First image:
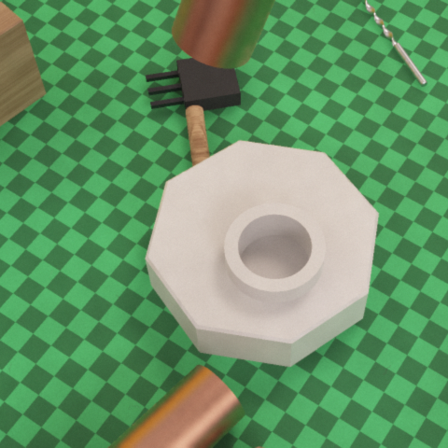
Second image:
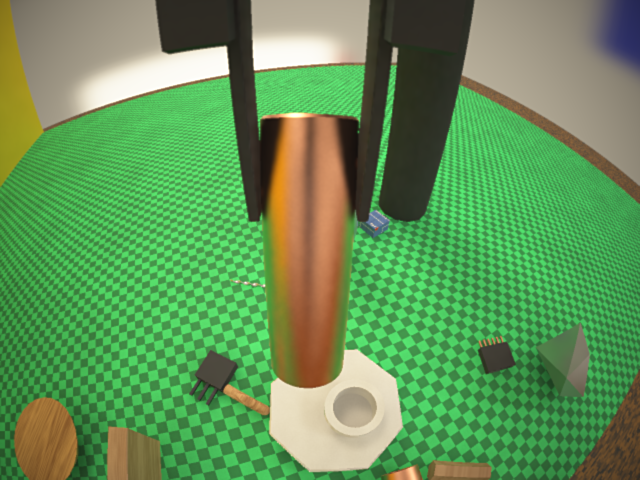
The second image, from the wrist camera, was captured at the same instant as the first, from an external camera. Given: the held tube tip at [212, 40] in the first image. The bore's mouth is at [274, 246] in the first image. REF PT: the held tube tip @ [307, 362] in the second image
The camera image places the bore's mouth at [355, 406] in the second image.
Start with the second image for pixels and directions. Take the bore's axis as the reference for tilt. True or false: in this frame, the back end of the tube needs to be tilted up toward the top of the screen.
False
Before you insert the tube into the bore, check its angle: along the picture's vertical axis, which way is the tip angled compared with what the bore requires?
Down
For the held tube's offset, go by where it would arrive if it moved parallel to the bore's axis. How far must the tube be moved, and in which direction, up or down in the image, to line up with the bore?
5 mm up
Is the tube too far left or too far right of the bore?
left
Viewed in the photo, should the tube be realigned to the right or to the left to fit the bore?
Right
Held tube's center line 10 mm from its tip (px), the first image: [222, 15]
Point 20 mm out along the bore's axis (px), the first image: [275, 219]
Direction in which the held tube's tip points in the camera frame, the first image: [-0.36, 0.66, 0.66]
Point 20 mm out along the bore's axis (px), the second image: [359, 399]
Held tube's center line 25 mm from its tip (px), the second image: [307, 306]
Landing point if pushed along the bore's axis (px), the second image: [308, 414]
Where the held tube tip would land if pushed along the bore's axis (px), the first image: [223, 197]
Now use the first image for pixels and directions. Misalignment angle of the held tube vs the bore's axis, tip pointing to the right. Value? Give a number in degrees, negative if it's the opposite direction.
-21
